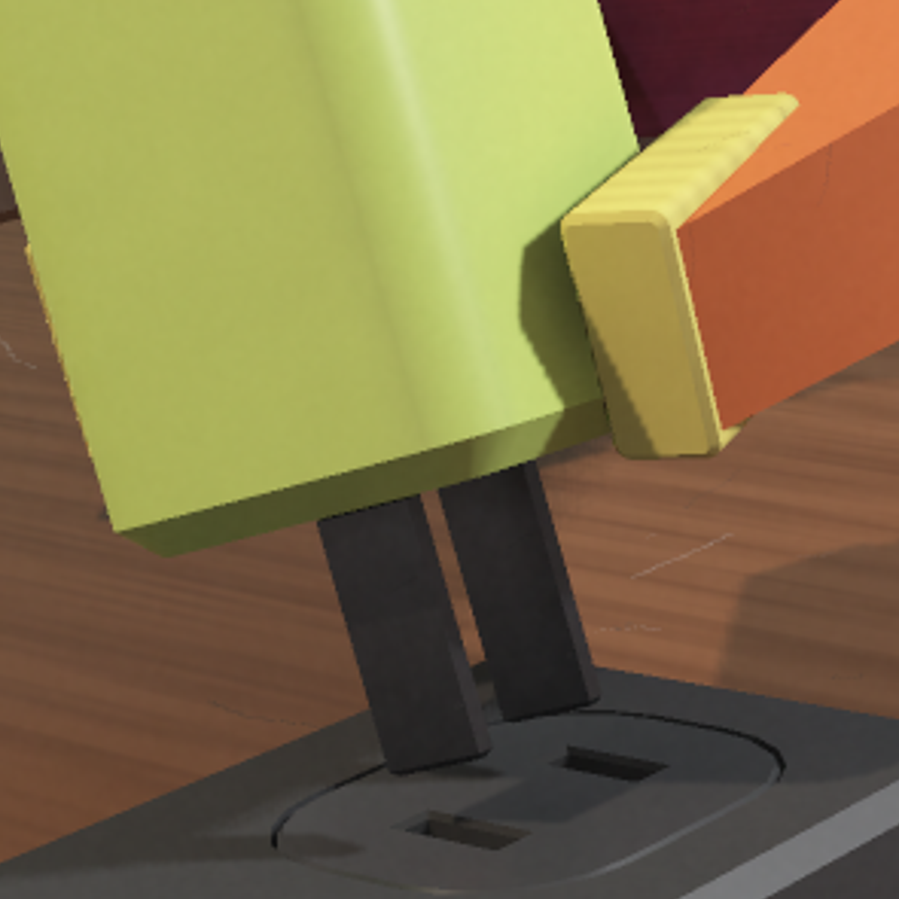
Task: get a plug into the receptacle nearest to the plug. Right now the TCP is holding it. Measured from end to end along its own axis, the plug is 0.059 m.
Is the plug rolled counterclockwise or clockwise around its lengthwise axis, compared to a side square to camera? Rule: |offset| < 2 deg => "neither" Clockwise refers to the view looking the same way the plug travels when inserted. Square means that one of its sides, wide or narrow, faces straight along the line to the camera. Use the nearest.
clockwise

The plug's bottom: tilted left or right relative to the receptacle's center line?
right

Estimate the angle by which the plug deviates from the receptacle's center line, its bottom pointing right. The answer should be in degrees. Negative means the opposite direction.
11.4

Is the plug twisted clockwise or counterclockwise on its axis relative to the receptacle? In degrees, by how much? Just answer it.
counterclockwise, 10.9 deg

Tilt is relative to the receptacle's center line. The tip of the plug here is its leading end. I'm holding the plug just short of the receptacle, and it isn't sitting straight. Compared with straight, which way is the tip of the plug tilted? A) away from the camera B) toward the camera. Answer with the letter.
B

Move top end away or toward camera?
toward

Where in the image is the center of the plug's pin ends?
(500, 739)

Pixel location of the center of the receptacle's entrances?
(532, 795)

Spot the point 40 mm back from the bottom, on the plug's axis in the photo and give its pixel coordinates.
(309, 76)

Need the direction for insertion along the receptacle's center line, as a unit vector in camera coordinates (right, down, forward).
[0.04, 0.97, 0.26]

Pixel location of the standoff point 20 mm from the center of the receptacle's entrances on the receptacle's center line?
(507, 467)

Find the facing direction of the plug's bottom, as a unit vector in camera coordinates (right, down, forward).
[0.27, 0.96, 0.07]

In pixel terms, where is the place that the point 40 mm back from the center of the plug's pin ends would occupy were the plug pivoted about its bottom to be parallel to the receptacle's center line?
(445, 57)

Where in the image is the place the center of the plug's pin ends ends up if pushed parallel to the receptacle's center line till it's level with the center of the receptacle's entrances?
(504, 799)
